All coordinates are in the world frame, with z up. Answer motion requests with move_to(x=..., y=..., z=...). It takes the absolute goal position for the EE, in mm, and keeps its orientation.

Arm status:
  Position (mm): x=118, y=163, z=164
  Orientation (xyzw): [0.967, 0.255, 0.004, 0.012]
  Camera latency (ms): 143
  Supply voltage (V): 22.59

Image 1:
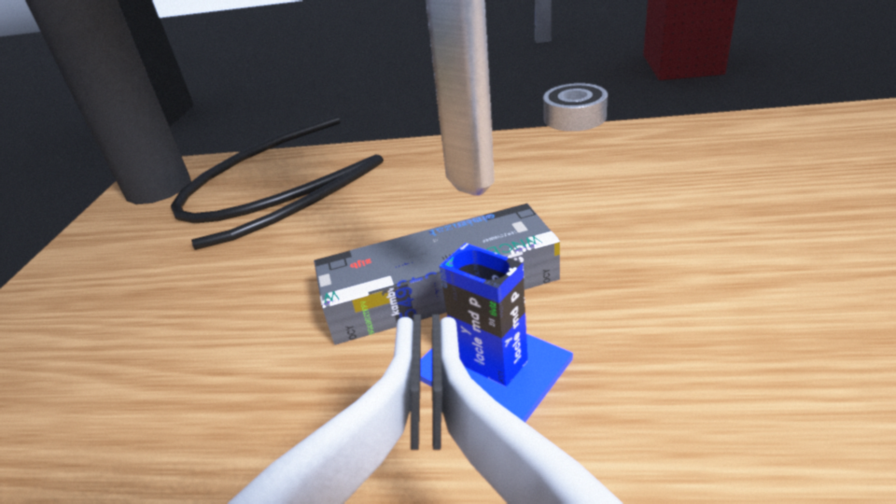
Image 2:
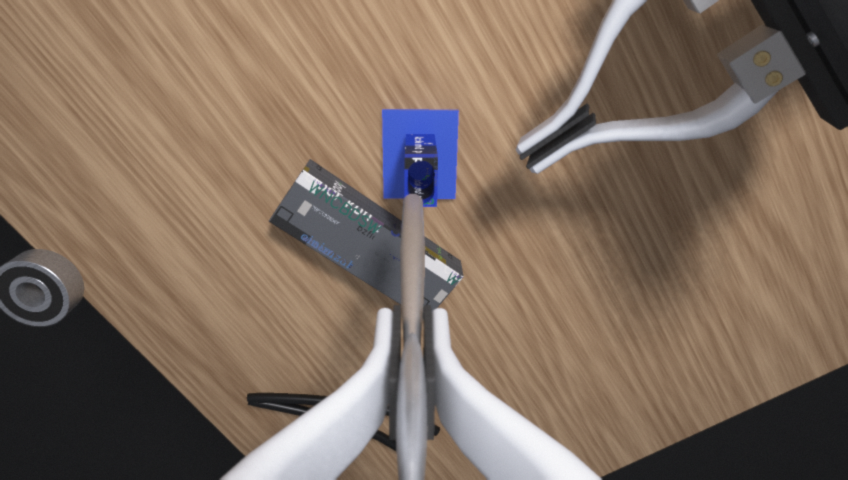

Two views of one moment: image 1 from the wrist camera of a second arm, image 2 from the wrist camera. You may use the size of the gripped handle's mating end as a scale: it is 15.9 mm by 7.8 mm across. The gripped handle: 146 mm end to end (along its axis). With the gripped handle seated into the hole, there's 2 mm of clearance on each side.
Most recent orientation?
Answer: [0.967, 0.255, 0.004, 0.012]

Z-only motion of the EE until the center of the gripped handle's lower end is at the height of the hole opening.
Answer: move_to(x=118, y=163, z=139)
